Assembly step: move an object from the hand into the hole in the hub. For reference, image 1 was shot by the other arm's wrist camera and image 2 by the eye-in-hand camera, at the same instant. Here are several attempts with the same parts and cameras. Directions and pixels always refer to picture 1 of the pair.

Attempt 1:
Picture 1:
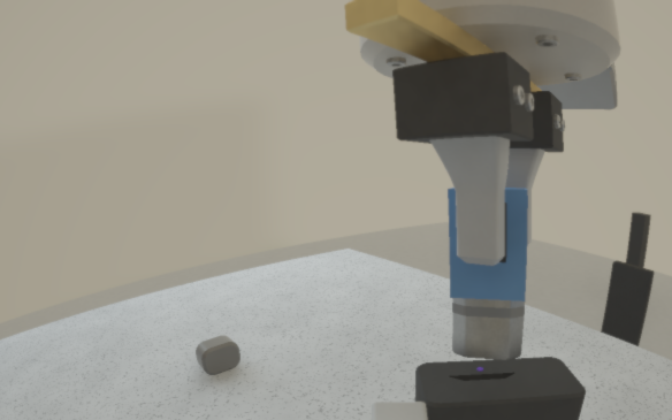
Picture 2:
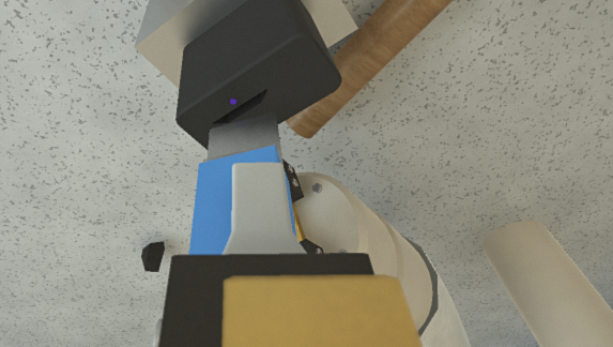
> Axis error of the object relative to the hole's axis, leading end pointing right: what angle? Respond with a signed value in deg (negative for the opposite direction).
3
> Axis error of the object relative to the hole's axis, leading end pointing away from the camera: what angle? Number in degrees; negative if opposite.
-2
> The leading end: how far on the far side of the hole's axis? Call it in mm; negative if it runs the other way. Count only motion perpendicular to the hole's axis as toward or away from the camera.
0.1
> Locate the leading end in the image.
[486, 356]

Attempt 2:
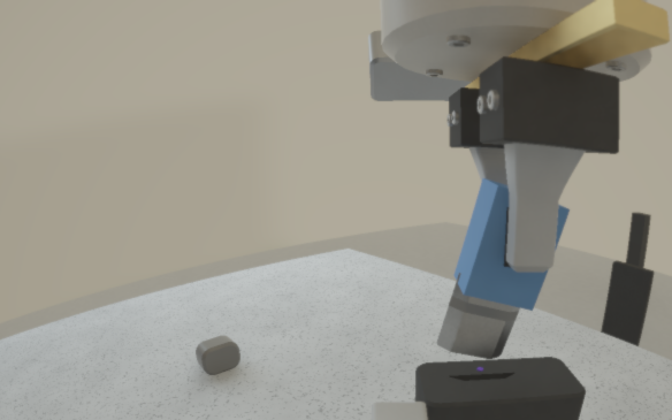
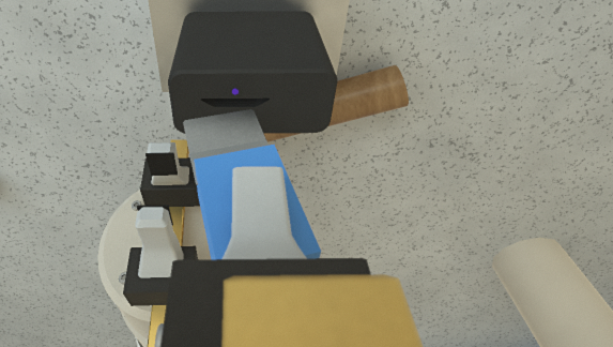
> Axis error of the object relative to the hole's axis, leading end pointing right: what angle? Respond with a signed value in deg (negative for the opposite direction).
-15
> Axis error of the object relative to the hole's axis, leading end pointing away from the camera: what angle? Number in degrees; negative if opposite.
0
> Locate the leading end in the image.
[469, 353]

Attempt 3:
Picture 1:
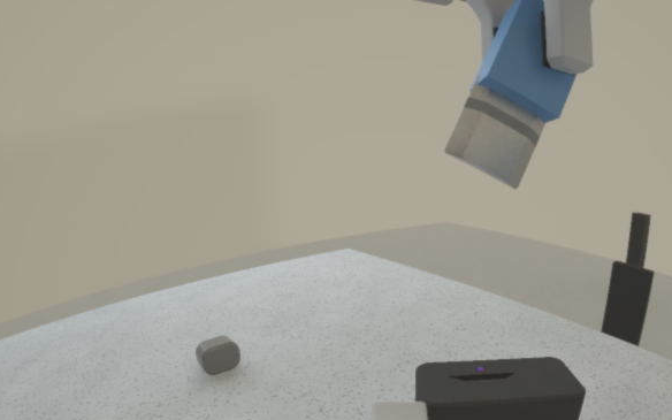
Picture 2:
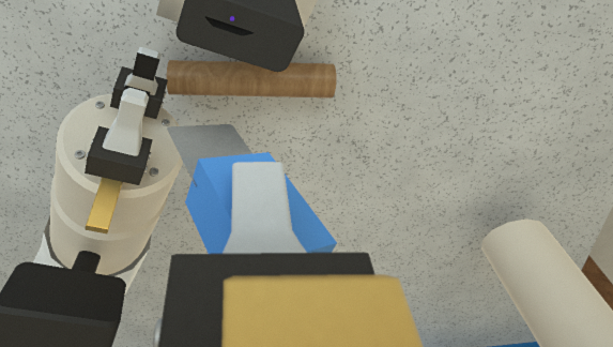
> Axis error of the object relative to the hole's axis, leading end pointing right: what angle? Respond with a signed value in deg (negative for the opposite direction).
-22
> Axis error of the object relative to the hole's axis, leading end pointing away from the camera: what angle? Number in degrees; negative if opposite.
-15
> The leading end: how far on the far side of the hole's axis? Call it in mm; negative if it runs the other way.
-7.2
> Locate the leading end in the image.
[483, 170]

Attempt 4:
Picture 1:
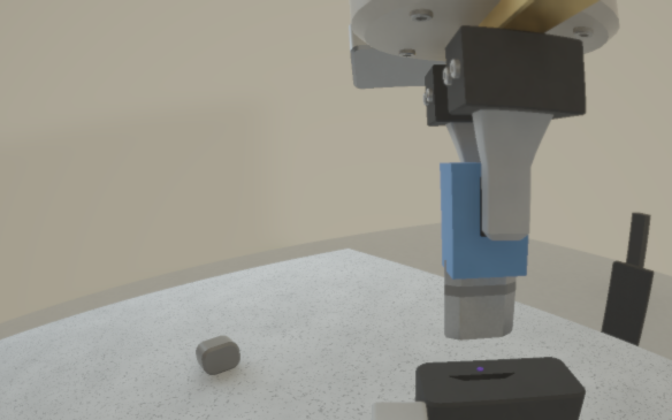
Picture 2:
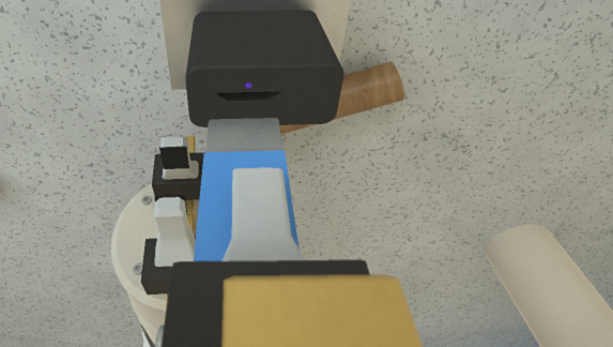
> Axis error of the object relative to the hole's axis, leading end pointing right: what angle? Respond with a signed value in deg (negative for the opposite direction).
2
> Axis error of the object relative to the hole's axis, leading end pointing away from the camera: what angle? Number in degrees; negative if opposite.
1
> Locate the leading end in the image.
[480, 336]
